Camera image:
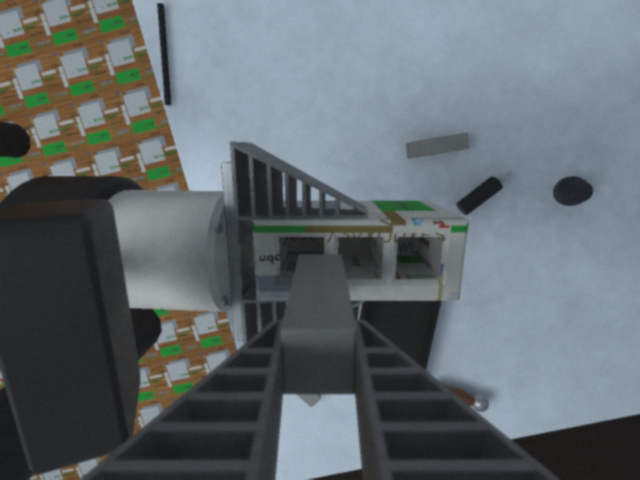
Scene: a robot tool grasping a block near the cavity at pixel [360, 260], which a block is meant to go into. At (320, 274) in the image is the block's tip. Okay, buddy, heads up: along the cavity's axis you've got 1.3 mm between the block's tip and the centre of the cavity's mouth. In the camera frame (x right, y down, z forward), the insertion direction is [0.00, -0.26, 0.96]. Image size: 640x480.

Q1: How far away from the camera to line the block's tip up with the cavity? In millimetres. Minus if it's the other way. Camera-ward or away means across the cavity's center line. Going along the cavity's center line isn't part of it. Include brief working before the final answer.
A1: Leading end at (320, 274), cavity at (360, 260)
Gap along the axis ≈ 1.3 mm
Pushed straight in, it lands at (320, 273)
Its miss has a component of 6.0 px away from the camera
Scale that way ≈ 2.11 px/mm
Offset = 6.0 / 2.11 = 2.8 mm
Final answer: -2.8
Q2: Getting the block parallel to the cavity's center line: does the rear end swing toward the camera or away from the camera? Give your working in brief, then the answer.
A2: Leading end at (320, 274)
50 mm back along its center line: (319, 329)
If it were straight, that would be at (320, 333)
The difference has a component of 4.9 px toward the camera
At about 2.97 px/mm, that's 4.9 / 2.97 = 1.6 mm
Its rear end leans asin(1.6 / 50) = 2° that way, so its leading end points away from the camera
Final answer: away
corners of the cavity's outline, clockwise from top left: (338, 238), (384, 238), (382, 281), (338, 281)
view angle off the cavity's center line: 20°
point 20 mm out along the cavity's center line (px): (366, 276)
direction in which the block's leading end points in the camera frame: [0.01, -0.23, 0.97]
